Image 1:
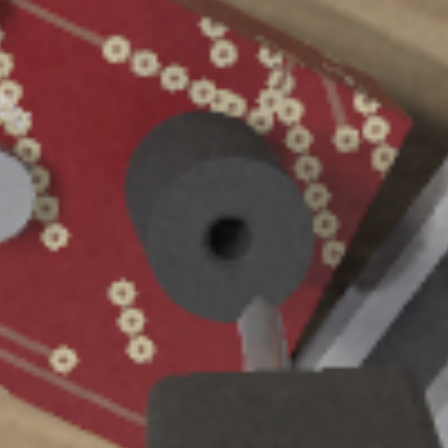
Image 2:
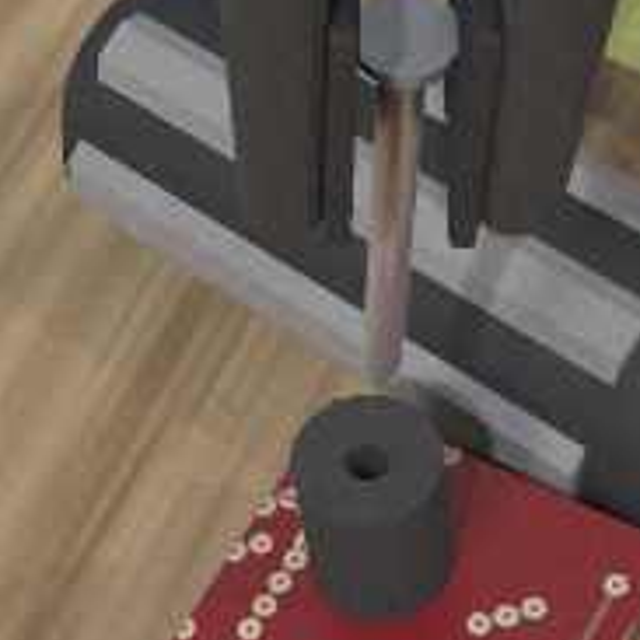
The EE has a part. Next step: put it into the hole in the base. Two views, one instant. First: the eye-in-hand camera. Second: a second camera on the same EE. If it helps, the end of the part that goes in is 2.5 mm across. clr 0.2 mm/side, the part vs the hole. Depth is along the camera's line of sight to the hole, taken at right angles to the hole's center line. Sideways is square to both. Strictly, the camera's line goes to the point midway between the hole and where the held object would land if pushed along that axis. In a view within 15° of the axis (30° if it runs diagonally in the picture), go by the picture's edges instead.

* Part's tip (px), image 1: [258, 298]
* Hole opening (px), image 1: [231, 240]
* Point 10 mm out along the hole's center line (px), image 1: [254, 282]
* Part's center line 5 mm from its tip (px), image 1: [262, 331]
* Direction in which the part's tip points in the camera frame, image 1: [0.01, -0.24, 0.97]
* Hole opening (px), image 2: [366, 458]
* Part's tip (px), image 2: [380, 386]
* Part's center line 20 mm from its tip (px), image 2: [391, 225]
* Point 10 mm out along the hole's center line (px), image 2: [354, 377]
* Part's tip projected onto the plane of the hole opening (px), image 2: [389, 452]
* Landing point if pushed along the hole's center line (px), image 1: [239, 263]

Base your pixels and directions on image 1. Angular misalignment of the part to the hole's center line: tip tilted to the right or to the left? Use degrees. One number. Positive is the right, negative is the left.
7.9

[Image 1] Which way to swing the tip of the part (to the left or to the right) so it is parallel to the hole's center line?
Left

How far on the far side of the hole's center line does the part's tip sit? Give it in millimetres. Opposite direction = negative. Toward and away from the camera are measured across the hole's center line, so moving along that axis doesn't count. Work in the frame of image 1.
1.6

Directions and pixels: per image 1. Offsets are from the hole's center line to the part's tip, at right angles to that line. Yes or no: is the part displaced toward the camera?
No

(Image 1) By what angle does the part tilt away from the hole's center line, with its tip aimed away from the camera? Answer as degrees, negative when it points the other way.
-3.2
